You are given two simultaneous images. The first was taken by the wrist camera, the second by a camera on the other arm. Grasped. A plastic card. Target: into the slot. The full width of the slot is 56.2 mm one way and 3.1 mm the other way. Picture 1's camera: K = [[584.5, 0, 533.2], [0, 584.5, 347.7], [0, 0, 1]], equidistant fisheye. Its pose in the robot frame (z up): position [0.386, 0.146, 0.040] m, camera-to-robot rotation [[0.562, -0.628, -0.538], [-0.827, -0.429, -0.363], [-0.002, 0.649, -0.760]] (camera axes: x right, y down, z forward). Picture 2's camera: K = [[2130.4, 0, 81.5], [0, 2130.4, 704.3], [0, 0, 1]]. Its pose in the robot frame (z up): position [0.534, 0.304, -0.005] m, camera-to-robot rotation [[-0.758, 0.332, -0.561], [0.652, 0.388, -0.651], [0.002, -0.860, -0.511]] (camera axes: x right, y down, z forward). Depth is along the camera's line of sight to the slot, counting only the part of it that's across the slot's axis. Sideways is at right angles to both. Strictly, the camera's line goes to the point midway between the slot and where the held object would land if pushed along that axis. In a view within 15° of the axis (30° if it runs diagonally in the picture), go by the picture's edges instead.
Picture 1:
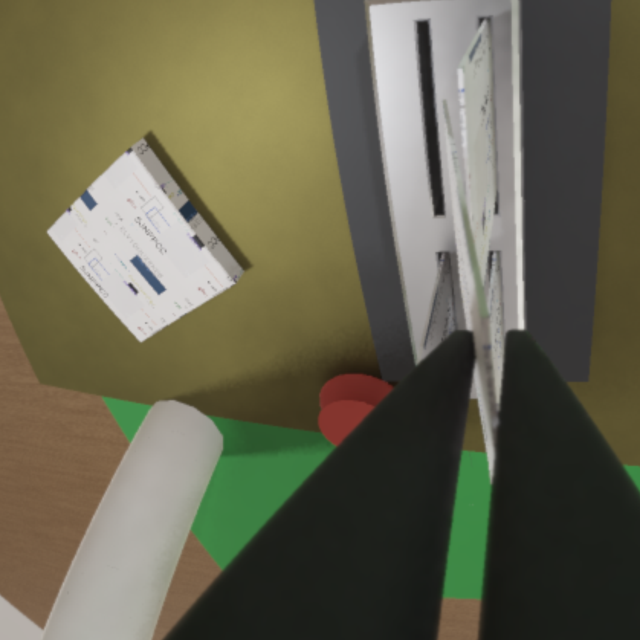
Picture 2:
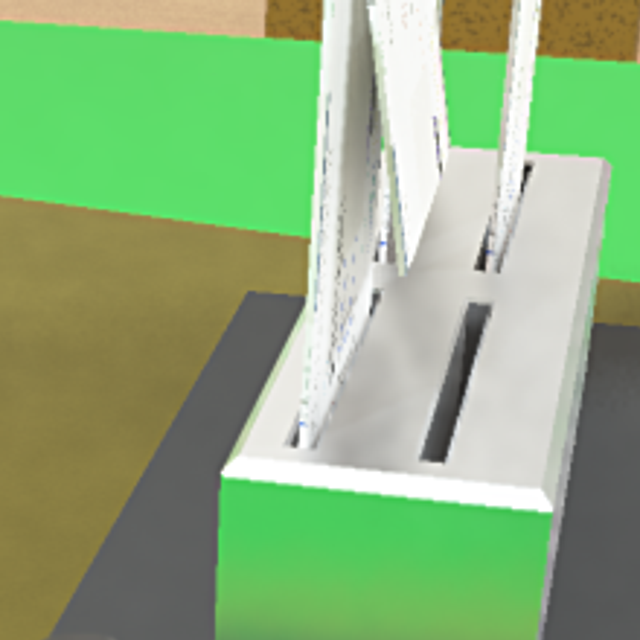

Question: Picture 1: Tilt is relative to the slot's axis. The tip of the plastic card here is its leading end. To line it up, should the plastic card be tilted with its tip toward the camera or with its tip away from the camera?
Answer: Tilt it 5° with its tip toward the camera.
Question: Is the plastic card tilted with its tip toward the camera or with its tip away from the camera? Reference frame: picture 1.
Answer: It's tilted 5° with its tip away from the camera.
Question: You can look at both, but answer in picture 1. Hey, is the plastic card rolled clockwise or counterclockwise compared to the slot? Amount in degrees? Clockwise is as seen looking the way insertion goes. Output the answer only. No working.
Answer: counterclockwise, 1°
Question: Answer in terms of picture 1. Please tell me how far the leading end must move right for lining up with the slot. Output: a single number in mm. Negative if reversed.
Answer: -13
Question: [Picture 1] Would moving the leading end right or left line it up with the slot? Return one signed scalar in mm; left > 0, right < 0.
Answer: 13
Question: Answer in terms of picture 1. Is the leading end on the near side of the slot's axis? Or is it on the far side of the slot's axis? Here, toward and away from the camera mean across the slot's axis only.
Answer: far side
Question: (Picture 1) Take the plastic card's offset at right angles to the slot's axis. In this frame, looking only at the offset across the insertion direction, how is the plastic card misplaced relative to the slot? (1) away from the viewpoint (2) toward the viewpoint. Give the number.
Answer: 1
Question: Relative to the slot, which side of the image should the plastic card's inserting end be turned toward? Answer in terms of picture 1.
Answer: Right
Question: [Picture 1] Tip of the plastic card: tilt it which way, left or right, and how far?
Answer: 9° to the right
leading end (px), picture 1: (453, 202)
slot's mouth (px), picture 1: (430, 124)
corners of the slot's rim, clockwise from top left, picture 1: (416, 21), (428, 21), (444, 216), (433, 216)
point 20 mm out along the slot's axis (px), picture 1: (416, 151)
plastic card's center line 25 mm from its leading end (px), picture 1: (461, 250)
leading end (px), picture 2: (426, 208)
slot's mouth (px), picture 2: (457, 372)
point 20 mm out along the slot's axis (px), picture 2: (472, 220)
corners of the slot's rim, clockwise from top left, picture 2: (468, 298), (491, 300), (444, 461), (418, 458)
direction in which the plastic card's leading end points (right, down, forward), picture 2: [0.18, 0.86, 0.47]
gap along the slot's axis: 16 mm
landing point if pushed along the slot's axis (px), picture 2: (416, 325)
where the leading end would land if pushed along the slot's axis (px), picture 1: (460, 176)
